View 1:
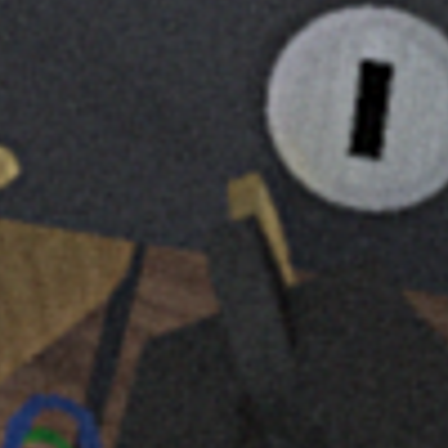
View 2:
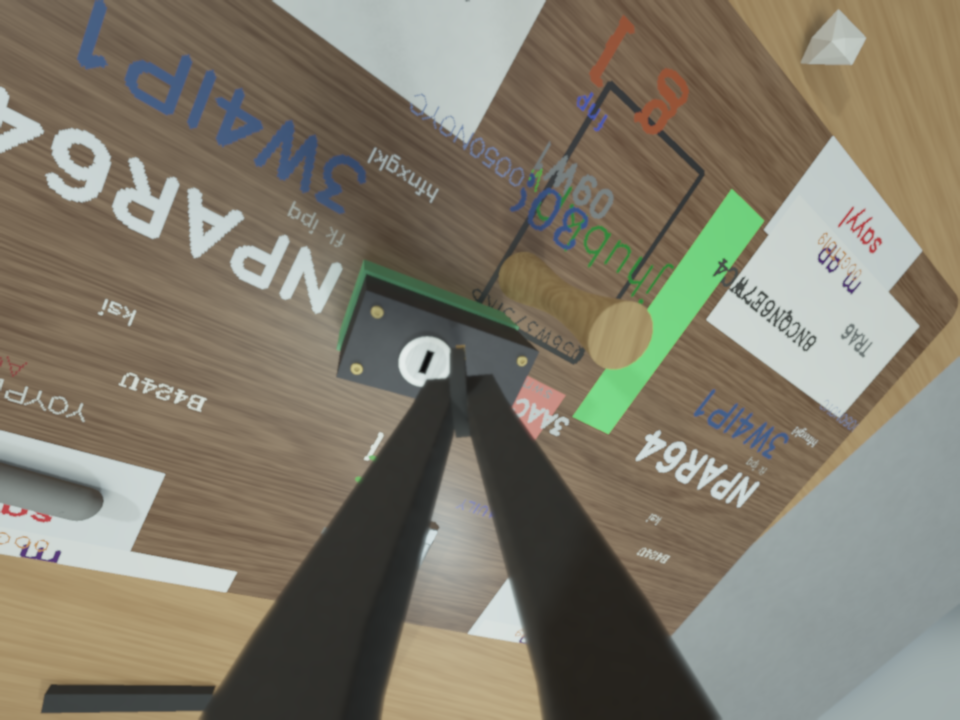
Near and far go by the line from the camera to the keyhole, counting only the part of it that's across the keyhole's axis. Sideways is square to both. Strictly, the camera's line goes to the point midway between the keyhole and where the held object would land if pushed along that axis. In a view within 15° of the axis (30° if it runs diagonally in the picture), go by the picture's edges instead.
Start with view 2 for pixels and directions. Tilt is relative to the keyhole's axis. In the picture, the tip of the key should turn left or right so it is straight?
left

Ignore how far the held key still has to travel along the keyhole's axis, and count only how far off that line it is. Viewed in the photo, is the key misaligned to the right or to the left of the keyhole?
Right

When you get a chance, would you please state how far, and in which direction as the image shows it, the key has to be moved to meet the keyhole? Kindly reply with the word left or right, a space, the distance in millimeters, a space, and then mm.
left 13 mm

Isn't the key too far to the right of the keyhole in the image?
Yes

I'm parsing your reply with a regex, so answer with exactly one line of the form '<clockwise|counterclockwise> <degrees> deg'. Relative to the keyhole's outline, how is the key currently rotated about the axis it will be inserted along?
counterclockwise 28 deg

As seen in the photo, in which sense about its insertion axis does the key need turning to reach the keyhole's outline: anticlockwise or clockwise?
clockwise

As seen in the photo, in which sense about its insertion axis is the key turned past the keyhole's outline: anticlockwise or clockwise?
anticlockwise

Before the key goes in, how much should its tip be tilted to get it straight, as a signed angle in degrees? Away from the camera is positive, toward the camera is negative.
-8°

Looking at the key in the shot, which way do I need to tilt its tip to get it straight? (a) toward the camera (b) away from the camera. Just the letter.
a

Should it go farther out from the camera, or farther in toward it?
Farther out from the camera, 1 mm.
